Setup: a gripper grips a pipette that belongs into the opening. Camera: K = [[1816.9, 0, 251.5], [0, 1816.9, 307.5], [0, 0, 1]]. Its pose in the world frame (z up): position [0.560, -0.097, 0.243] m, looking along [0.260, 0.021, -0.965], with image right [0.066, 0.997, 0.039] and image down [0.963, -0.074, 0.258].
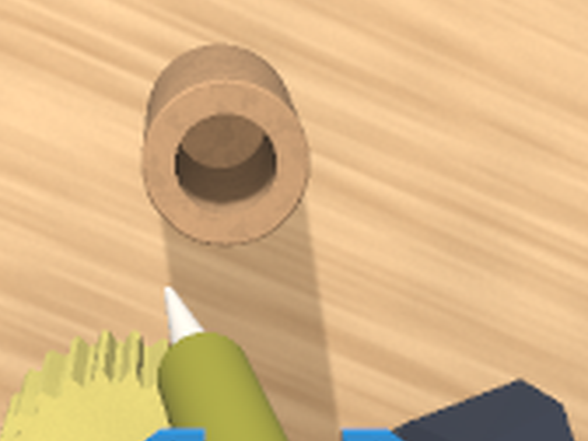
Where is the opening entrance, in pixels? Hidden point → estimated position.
(226, 164)

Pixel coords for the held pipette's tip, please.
(168, 290)

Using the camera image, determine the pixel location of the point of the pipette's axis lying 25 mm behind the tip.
(192, 348)

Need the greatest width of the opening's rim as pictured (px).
102

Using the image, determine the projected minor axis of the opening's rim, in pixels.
100

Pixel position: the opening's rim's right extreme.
(277, 164)

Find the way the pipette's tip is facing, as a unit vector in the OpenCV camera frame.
[-0.15, -0.27, 0.95]

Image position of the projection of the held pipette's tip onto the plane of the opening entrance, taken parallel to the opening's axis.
(169, 253)

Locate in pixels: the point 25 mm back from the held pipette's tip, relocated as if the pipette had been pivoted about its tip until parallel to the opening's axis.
(167, 345)

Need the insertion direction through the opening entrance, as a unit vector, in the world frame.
[0.00, 0.00, -1.00]

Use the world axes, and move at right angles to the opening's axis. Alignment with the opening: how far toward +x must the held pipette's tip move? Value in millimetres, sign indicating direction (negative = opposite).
-11.8

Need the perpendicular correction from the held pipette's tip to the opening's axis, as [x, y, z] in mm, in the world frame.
[-11.8, 8.7, 0.0]

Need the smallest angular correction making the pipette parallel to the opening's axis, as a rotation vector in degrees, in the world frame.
[6, -1, 0]

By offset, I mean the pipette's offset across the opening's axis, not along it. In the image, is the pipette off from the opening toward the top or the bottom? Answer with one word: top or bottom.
bottom

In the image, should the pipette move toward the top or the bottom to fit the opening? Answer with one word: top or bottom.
top

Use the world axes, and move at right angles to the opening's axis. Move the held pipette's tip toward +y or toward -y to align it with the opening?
+y

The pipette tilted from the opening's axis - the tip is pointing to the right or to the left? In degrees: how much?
6 degrees left

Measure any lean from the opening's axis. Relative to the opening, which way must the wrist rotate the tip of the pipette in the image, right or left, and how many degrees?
Right, 6 degrees
